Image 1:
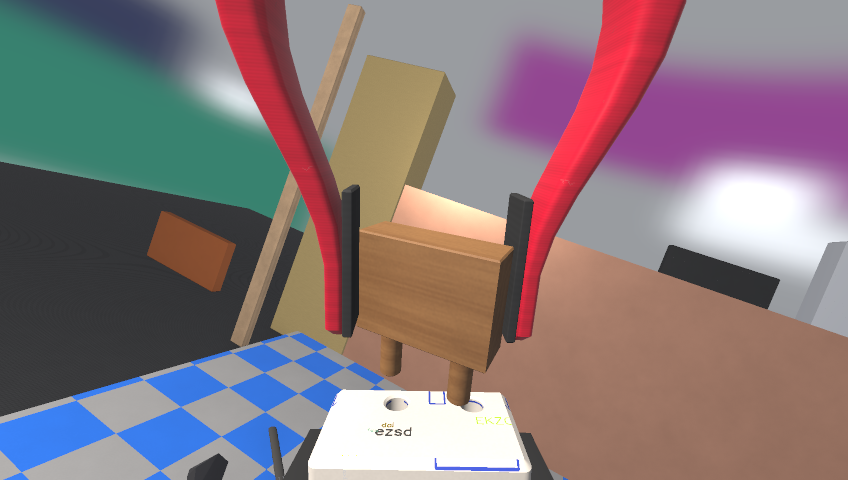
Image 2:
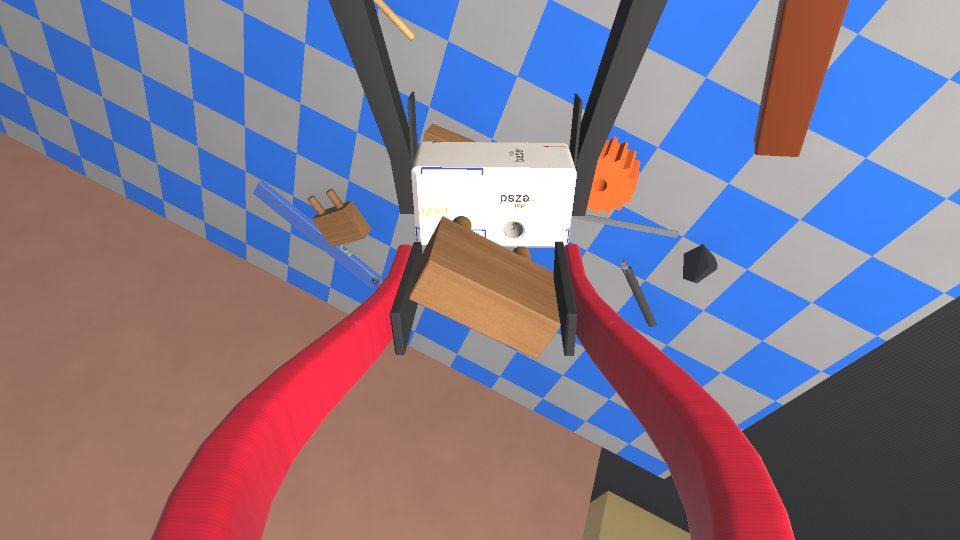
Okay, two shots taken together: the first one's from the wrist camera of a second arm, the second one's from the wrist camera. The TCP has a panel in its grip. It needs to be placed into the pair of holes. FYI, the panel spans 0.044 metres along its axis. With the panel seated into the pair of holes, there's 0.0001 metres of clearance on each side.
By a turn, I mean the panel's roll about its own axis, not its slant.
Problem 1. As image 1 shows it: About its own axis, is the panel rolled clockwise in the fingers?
Yes

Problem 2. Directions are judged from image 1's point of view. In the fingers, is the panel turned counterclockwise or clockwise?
Clockwise

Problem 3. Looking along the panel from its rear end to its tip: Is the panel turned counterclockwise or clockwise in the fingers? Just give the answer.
Clockwise
